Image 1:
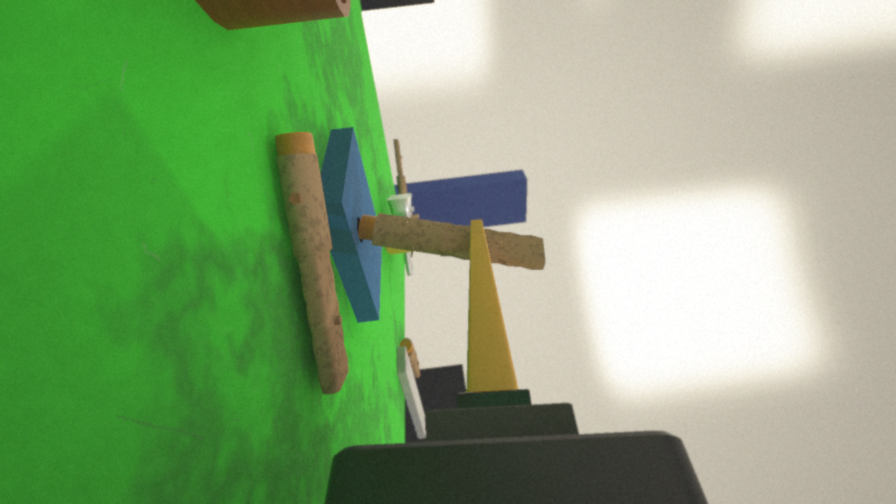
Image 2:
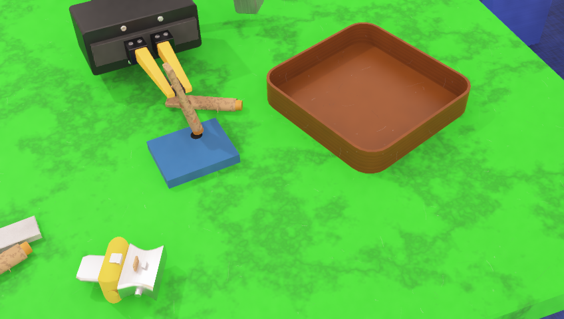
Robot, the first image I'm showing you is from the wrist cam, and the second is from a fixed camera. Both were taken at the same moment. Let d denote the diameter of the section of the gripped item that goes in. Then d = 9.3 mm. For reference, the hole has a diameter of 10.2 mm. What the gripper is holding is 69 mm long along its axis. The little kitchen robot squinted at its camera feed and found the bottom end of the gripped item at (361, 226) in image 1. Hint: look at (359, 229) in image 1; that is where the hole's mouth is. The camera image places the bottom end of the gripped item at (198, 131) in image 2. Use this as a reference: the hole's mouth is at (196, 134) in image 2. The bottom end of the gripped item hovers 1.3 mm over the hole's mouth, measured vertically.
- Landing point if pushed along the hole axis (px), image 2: (198, 132)
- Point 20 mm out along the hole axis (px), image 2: (193, 117)
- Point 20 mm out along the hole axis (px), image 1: (412, 223)
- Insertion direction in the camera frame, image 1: [-0.99, 0.12, -0.01]
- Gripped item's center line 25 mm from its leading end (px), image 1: (427, 236)
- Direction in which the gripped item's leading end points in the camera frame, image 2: [0.28, 0.72, 0.64]
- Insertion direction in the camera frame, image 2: [0.03, 0.70, 0.71]
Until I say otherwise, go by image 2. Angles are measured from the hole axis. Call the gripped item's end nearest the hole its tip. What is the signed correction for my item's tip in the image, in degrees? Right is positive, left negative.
-14.0°
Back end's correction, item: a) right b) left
a
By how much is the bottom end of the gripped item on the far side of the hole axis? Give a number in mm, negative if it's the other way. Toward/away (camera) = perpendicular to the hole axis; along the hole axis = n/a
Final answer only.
2.4
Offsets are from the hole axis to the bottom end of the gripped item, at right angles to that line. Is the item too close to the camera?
No.
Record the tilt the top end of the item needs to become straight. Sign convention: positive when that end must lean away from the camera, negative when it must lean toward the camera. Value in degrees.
-6.6°
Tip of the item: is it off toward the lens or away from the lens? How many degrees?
Toward the lens, 6.6°
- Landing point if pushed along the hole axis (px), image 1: (357, 227)
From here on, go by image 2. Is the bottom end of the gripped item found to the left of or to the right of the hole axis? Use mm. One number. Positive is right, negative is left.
2.3
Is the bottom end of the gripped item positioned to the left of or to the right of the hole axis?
Right
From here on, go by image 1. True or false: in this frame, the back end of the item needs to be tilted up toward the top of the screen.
True
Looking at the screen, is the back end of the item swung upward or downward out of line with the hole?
downward
